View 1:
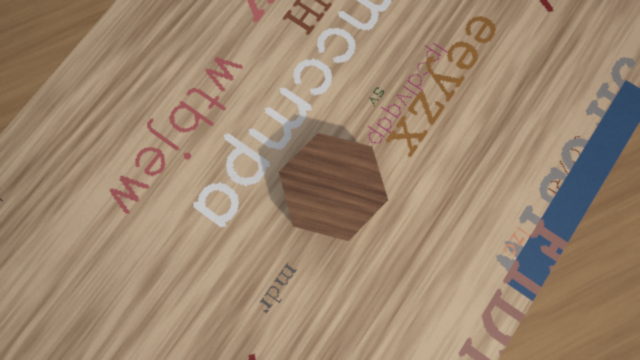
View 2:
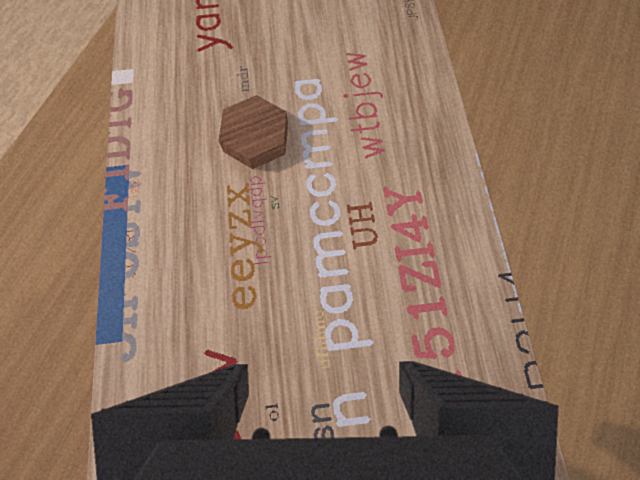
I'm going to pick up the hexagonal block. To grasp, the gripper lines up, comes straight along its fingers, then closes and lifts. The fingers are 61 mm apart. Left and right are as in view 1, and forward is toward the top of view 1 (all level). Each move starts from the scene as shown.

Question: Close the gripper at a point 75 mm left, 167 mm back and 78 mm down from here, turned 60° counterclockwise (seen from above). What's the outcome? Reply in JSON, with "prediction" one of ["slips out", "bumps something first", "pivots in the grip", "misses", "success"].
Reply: {"prediction": "success"}

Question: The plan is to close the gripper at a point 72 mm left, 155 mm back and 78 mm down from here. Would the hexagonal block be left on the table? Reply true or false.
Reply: false

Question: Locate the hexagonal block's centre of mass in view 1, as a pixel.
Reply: (332, 187)
